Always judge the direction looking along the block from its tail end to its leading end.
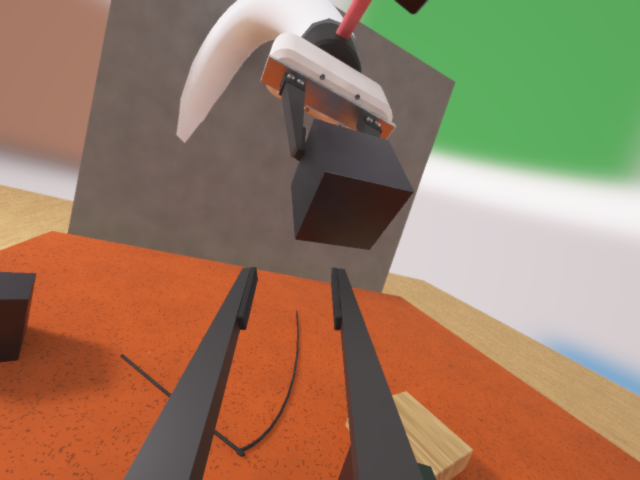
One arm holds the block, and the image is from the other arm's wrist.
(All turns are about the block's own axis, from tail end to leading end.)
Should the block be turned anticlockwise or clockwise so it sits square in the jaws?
Anticlockwise
